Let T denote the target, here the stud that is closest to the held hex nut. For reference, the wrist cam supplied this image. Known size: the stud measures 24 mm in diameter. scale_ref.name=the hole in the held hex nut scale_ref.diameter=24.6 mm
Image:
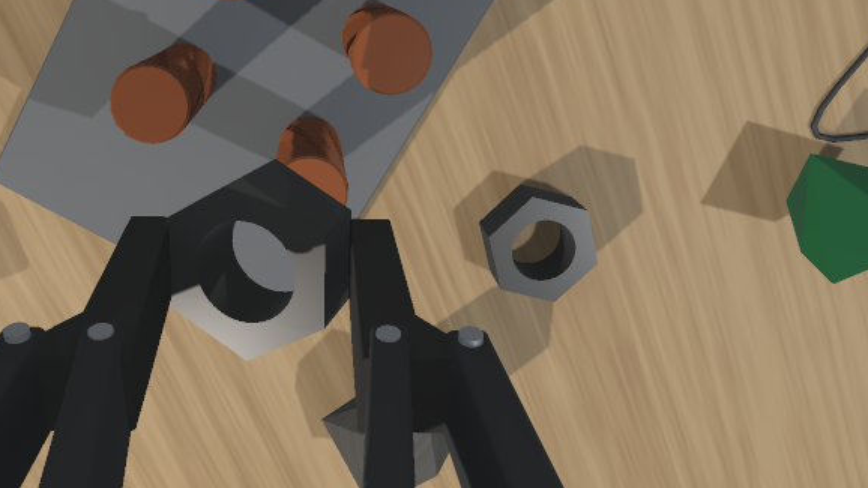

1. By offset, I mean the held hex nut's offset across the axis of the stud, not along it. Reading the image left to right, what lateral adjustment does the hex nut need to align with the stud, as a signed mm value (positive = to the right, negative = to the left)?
+7.8 mm

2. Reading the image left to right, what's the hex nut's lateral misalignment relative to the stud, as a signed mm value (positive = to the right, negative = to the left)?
-7.8 mm

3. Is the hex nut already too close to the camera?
No

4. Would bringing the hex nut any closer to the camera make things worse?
No

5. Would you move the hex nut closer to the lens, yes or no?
Yes

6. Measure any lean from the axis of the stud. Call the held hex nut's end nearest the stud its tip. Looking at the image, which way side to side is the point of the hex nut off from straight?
Right

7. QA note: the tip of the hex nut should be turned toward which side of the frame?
Left
